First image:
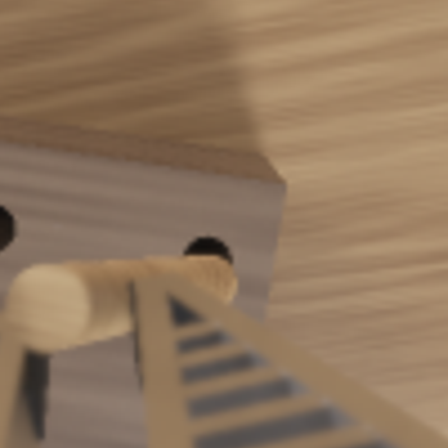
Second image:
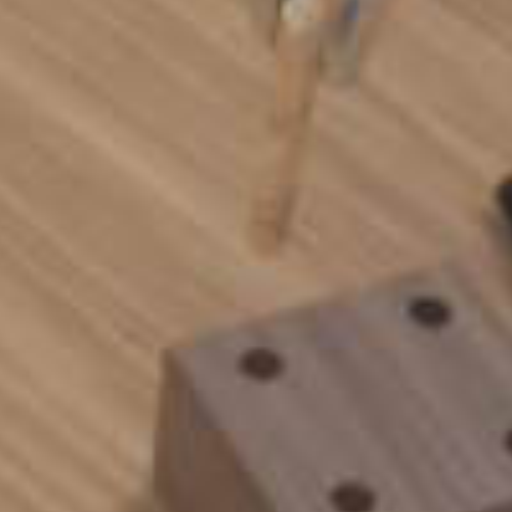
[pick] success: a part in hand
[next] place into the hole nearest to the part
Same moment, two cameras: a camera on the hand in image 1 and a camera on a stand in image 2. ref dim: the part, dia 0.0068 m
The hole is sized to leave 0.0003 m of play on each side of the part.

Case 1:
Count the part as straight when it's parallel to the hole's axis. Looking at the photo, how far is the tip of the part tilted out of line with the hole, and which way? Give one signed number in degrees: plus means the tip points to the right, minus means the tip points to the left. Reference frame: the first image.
14°
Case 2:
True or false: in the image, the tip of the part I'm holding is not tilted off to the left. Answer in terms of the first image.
True
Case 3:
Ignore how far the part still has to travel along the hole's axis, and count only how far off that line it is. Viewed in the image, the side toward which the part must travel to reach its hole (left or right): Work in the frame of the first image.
Right
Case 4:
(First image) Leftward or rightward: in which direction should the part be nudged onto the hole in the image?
Rightward
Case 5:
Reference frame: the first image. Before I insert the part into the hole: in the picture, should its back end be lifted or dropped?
Dropped
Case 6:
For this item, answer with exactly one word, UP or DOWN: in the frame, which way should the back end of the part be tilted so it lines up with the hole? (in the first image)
DOWN
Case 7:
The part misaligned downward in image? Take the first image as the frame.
No
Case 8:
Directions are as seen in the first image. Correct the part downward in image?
Yes
